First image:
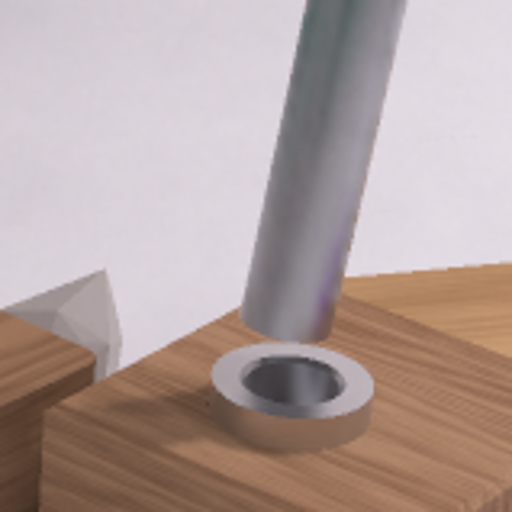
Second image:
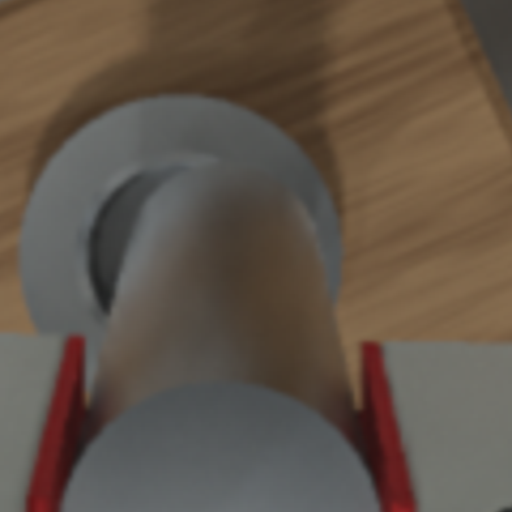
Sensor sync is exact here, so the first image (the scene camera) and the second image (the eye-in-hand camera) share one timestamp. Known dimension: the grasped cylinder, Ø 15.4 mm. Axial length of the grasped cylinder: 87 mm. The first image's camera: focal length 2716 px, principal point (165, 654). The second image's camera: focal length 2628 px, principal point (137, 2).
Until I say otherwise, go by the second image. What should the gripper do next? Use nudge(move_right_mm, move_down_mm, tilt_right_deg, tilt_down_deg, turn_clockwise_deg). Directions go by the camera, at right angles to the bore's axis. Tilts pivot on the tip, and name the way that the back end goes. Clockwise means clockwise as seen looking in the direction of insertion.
nudge(-3.6, 0.1, 0, -8, 0)
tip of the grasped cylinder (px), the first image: (285, 323)
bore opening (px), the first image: (292, 379)
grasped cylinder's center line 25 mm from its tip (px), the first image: (317, 180)
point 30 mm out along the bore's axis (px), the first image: (309, 212)
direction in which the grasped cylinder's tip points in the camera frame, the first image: [-0.18, 0.86, 0.48]
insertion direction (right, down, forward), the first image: [-0.07, 0.84, 0.55]
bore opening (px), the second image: (180, 257)
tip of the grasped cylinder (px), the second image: (223, 257)
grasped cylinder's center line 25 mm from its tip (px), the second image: (222, 312)
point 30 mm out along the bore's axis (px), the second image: (173, 266)
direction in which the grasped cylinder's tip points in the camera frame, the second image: [0.03, -0.06, 1.00]
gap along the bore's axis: 9 mm
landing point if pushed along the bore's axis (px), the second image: (223, 255)
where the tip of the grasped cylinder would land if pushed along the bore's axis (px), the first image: (280, 370)
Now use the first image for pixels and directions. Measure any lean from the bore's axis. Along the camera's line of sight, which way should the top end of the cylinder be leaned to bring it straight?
Toward the camera
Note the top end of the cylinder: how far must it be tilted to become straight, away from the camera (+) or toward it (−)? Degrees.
-4°
